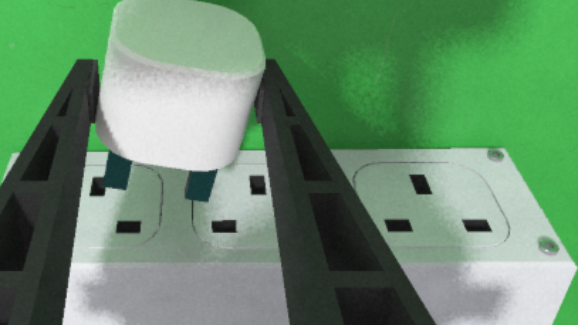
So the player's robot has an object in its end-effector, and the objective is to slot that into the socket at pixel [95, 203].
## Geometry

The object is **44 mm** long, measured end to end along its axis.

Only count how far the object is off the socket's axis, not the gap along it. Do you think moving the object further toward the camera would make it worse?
Yes

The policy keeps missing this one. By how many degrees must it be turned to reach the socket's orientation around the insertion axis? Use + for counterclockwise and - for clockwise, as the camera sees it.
-2°

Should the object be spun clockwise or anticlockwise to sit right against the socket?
clockwise

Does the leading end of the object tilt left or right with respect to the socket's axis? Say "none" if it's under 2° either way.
Left

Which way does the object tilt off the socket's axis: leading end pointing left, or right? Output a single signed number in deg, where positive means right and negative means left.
-14

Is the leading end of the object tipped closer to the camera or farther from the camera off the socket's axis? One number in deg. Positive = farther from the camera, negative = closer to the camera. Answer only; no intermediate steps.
0
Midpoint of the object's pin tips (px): [156, 167]
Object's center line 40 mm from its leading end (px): [185, 44]
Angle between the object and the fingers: 93°
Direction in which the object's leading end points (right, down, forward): [-0.20, 0.84, 0.50]
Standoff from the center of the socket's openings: 0.0200 m
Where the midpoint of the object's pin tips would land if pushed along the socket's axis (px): [159, 218]
